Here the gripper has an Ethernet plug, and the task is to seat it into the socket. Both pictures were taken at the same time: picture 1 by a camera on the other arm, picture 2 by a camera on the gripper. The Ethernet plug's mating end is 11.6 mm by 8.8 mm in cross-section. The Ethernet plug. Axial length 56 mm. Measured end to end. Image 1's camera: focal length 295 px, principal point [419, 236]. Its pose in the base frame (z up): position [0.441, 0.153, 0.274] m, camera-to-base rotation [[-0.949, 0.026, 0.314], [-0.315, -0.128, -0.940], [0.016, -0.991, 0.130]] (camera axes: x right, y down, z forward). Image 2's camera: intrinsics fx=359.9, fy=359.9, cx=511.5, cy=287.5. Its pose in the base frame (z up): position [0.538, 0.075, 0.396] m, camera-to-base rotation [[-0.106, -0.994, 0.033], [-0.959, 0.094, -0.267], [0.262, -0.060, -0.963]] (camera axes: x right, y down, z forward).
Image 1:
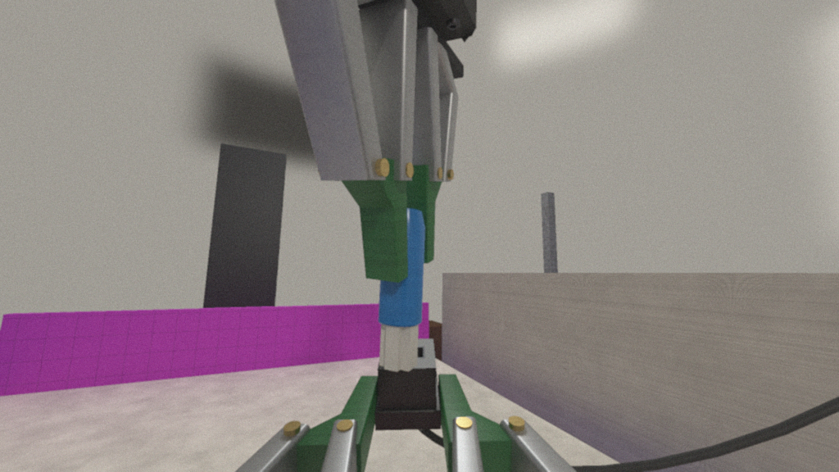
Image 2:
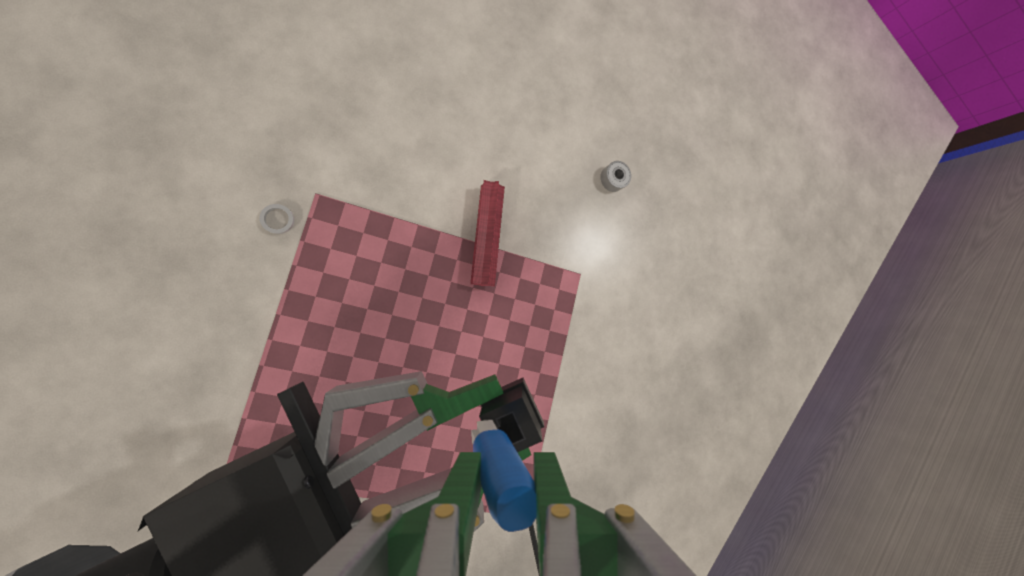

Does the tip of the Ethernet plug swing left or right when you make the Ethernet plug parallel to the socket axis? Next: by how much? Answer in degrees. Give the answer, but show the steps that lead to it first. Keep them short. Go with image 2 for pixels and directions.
Tip at [484, 434]
50 mm back along its center line: [512, 497]
If it were straight, that would be at [467, 510]
The difference has a component of 42.9 px right
At about 3.47 px/mm, that's 42.9 / 3.47 = 12.4 mm
Its back end leans asin(12.4 / 50) = 14° that way, so its tip points left
So: Right, 14°

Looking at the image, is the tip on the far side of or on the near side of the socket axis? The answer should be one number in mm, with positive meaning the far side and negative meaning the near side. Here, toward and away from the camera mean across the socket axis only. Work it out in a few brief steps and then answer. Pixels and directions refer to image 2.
Image 2: tip at [484, 434], socket at [510, 428]
Image 1: tip at [398, 366], socket at [407, 352]
Let g be the gap along the axis, d the offset away from image 2's camera, and s the offset to the right in image 2
s ≈ -10.7 mm
In image 2 it looks 2.8 mm out along the axis: 0.4 g + 0.91 d + 0.07 s = 2.8
In image 1 it looks -4.3 mm out along the axis: 0.86 g - 0.3 d + 0.42 s = -4.3
Solving: g = 1.4 mm, d = 3.3 mm
So: 3.3

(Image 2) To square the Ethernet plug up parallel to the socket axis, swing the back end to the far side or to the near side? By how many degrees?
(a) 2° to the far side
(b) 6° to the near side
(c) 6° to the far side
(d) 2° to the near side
c

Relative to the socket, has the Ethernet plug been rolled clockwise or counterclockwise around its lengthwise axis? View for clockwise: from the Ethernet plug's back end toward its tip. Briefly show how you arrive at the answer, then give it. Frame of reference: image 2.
Across its tip, its midline runs from [474, 435] to [494, 433]
Matched to the socket, that would run from [475, 439] to [493, 428]
So it's rolled about 24° clockwise
So: Clockwise
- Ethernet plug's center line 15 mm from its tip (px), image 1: [400, 322]
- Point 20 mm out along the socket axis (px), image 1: [406, 304]
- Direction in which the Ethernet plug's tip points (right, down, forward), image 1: [-0.04, 1.00, -0.09]
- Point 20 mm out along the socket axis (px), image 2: [509, 451]
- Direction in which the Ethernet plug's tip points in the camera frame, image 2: [-0.24, 0.03, 0.97]
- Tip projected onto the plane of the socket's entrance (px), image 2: [484, 432]
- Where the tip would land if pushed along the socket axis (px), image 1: [398, 369]
